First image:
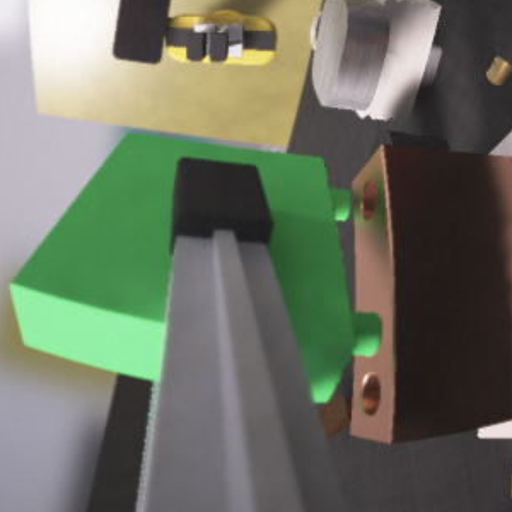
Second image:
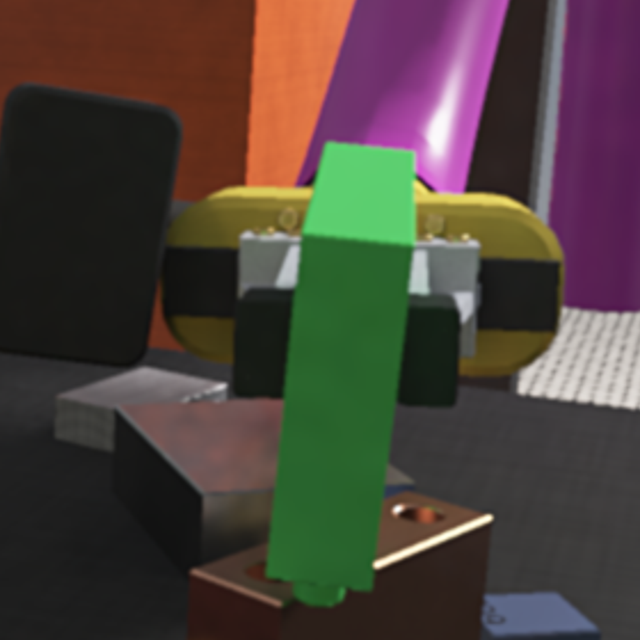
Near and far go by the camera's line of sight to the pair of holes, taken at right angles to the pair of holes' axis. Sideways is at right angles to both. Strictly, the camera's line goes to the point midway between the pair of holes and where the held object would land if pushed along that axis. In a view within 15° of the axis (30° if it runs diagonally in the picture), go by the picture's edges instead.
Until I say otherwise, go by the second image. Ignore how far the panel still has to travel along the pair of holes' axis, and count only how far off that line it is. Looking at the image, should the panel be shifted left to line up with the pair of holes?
No

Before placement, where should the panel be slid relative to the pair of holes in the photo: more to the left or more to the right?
It should be slid more to the right.

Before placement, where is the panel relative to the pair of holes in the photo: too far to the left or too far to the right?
It's too far to the left.

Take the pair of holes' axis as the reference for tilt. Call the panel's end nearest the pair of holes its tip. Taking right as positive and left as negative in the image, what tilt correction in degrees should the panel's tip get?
2°

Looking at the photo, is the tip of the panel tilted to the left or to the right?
To the left.

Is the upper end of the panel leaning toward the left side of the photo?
No

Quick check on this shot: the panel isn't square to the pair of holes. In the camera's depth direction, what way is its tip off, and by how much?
Away from the camera, 6°

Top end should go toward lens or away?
away

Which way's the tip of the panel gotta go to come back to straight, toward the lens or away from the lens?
Toward

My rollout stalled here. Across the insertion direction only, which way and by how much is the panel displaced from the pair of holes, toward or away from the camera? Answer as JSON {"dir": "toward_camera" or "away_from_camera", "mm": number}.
{"dir": "toward_camera", "mm": 6}

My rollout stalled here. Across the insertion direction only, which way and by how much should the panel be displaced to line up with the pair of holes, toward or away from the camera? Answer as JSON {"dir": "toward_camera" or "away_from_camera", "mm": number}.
{"dir": "away_from_camera", "mm": 6}

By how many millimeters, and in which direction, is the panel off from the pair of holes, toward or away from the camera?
6 mm toward the camera

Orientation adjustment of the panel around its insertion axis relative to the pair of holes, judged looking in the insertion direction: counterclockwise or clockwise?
clockwise

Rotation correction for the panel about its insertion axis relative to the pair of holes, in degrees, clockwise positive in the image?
+34
